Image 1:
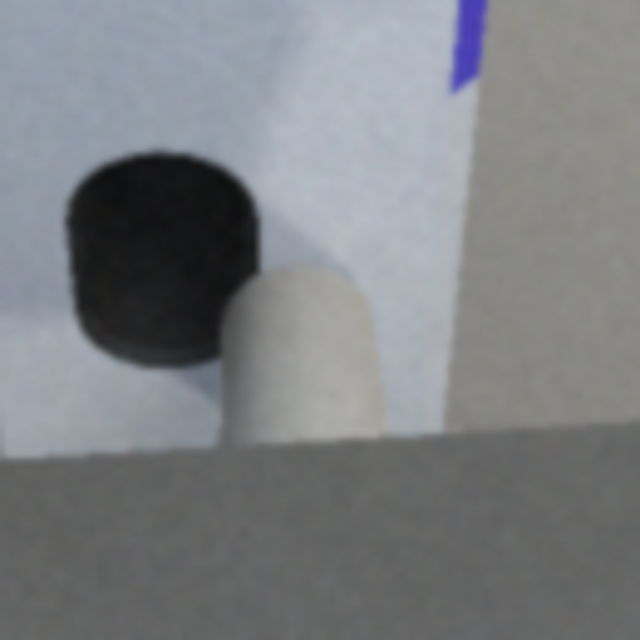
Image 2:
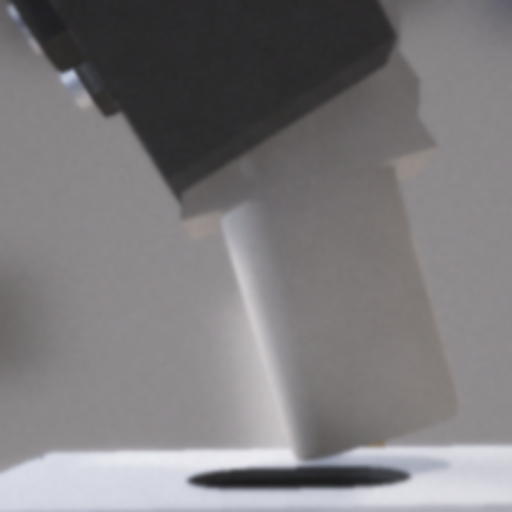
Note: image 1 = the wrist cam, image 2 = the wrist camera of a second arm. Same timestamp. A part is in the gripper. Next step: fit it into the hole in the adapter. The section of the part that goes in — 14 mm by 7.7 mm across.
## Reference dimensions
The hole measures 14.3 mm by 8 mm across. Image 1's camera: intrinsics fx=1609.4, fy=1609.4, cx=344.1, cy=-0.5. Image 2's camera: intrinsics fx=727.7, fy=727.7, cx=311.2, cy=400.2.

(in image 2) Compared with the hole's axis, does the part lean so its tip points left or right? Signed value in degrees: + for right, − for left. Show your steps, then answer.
Tip at (378,435)
20 mm back along its center line: (305,187)
If it were straight, that would be at (375,176)
The difference has a component of 70.5 px left
At about 13.03 px/mm, that's 70.5 / 13.03 = 5.4 mm
Its back end leans asin(5.4 / 20) = 16° that way, so its tip points right
=> +16

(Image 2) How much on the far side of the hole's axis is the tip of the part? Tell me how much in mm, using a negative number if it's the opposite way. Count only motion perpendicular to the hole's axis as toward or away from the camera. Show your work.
Image 2: tip at (378,435), hole at (298,476)
Image 1: tip at (300,375), hole at (165,266)
Let g be the gap along the axis, d the offset away from image 2's camera, and s the offset to the right in image 2
s ≈ 5.9 mm
In image 2 it looks 3.1 mm out along the axis: 0.98 g + 0.18 d - 0.01 s = 3.1
In image 1 it looks 7.2 mm across the axis (right is positive): 1.0 d + 0.03 s = 7.2
Solving: g = 1.9 mm, d = 7.0 mm
=> +7.0

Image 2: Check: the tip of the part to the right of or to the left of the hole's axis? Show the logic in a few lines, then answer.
Tip at (378,435), hole at (298,476)
Gap along the axis ≈ 1.9 mm
Pushed straight in, it lands at (378,460)
Its miss has a component of 79.5 px right
Scale that way ≈ 13.46 px/mm
Offset = 79.5 / 13.46 = 5.9 mm
=> Right

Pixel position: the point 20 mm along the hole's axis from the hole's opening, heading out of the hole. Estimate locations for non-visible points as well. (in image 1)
(148,634)

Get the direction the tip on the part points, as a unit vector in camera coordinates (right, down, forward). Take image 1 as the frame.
[-0.06, -0.37, 0.93]

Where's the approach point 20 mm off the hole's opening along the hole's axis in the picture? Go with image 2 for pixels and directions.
(293,184)

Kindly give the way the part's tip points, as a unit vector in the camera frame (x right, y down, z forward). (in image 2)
[0.29, 0.96, 0.07]

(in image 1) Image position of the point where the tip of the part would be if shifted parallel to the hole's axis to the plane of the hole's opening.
(299,346)
